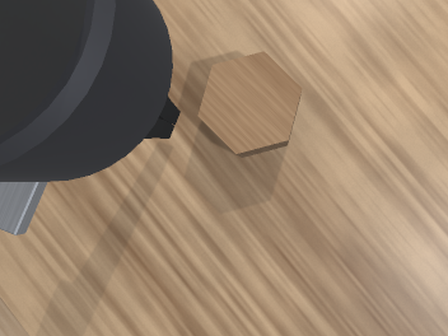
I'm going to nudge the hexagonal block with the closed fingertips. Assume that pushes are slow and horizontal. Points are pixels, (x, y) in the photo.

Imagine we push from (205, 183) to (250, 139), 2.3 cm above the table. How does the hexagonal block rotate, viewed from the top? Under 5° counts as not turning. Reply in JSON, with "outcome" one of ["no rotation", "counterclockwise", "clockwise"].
{"outcome": "counterclockwise"}
